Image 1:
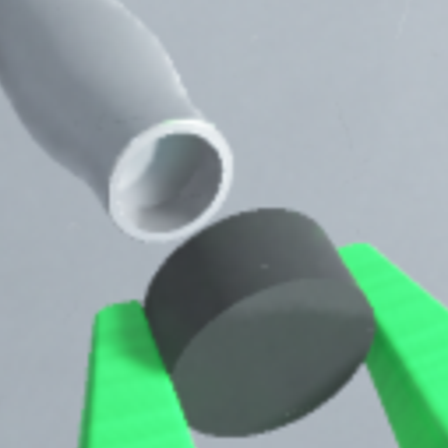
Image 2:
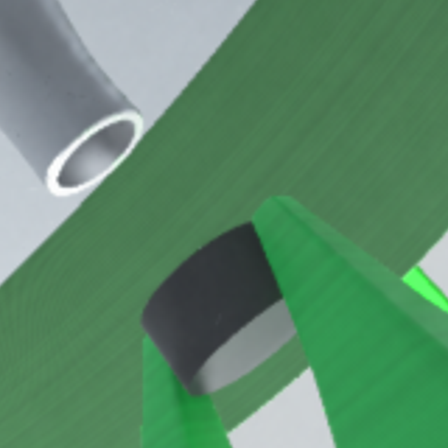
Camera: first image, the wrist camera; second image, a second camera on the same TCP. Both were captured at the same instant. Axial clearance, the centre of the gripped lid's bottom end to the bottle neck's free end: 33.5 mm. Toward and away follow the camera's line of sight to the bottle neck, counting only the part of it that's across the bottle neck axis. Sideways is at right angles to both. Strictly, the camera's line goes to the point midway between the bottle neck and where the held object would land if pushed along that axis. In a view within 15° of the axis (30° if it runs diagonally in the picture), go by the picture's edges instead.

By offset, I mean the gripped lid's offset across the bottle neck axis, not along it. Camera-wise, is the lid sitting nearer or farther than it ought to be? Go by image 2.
nearer
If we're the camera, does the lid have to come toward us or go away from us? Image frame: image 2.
away from us
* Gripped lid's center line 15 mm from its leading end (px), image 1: [273, 360]
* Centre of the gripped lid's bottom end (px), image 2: [208, 277]
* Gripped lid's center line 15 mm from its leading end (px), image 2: [257, 339]
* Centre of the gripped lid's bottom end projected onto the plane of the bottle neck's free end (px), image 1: [160, 187]
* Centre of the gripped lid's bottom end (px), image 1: [239, 288]
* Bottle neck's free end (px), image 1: [171, 184]
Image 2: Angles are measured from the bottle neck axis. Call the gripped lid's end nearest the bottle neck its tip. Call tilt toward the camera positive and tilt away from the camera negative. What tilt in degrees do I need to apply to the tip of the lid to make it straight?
+8°
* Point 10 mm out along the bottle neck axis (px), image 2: [127, 191]
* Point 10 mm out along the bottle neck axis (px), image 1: [192, 210]
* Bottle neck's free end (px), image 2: [97, 155]
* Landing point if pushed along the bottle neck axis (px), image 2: [101, 148]
